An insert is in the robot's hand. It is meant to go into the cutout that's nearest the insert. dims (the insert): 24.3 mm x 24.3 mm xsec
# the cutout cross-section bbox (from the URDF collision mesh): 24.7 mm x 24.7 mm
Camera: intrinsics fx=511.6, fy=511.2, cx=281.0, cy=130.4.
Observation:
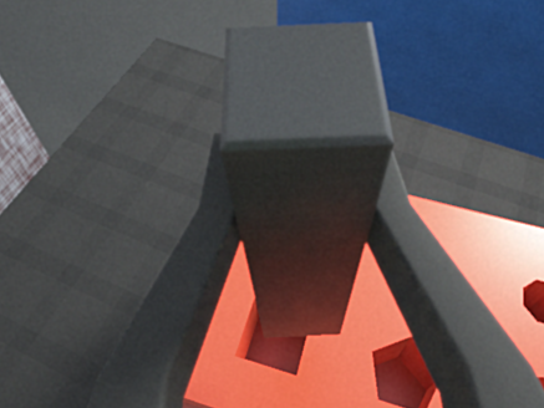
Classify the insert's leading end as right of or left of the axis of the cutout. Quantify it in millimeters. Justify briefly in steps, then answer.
Tip at (300, 298), cutout at (275, 333)
Gap along the axis ≈ 38.6 mm
Pushed straight in, it lands at (297, 334)
Its miss has a component of 22.5 px right
Scale that way ≈ 2.55 px/mm
Offset = 22.5 / 2.55 = 8.8 mm
=> Right, 8.8 mm

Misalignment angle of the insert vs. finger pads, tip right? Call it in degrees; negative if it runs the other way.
2

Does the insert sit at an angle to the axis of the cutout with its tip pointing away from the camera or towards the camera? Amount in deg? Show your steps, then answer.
If it were straight, the insert would be seen about 21° from end-on
It's seen about 16° from end-on
Its back end leans 21 - 16 = 5° towards the camera, so its tip points away from the camera
=> Away, 5°

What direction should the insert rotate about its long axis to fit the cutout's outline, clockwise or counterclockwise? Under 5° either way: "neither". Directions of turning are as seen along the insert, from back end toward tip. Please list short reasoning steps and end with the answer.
Across its tip, its midline runs from (266, 299) to (333, 297)
Matched to the cutout, that would run from (268, 289) to (333, 308)
So it's rolled about 18° counterclockwise
=> Clockwise

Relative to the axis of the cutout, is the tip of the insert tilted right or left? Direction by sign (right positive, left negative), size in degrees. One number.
1

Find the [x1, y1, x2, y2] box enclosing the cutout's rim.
[234, 295, 313, 376]

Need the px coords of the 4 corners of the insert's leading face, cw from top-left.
(266, 267), (330, 264), (336, 332), (267, 335)

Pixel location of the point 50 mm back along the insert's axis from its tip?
(300, 239)

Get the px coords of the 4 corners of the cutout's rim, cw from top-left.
(255, 295), (313, 312), (296, 376), (234, 356)

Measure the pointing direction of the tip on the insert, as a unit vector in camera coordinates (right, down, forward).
[0.03, 0.57, 0.82]

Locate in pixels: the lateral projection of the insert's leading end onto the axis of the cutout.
(273, 297)

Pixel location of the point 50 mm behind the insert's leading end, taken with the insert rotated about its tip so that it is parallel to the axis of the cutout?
(305, 227)
